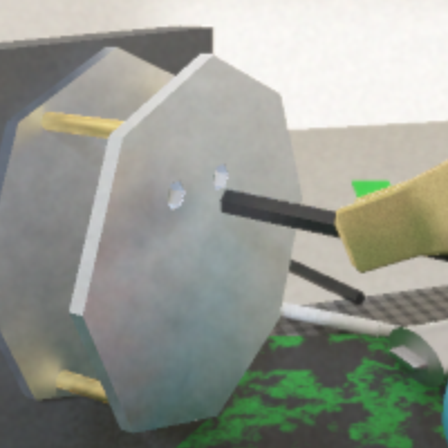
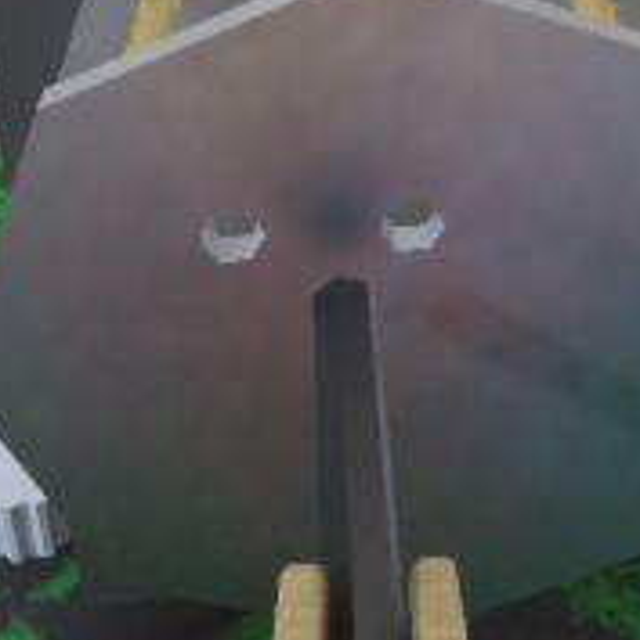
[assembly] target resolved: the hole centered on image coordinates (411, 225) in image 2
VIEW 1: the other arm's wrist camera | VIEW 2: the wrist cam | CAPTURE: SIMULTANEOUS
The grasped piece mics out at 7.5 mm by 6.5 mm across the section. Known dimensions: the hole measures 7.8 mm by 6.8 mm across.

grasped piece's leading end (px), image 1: (226, 201)
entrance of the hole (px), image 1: (220, 177)
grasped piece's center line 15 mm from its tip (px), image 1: (275, 211)
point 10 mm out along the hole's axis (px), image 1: (250, 181)
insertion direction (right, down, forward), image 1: [-0.89, -0.11, 0.44]
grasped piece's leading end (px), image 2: (344, 299)
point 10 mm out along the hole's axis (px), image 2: (418, 284)
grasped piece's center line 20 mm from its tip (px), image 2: (353, 451)
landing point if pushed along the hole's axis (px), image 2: (343, 255)
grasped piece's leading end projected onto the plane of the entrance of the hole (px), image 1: (204, 197)

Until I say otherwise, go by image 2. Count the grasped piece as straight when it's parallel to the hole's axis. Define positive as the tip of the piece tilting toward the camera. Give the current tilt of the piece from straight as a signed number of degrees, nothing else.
2.8

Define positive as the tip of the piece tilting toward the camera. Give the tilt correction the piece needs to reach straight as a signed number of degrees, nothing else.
-2.8

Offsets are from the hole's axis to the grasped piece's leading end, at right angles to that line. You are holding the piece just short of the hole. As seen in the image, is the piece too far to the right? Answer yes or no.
No

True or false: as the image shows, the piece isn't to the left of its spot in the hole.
False

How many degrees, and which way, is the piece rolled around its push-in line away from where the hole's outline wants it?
16.2° clockwise.

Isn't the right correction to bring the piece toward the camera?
Yes

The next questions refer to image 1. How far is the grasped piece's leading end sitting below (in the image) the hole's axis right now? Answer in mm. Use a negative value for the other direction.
+6.4

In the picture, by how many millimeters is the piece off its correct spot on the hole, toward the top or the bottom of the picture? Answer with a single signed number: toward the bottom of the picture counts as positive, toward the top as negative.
+6.4 mm

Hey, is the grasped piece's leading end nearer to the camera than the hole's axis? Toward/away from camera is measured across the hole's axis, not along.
yes

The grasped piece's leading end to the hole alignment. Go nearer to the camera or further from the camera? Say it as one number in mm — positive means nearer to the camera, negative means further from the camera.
-6.7
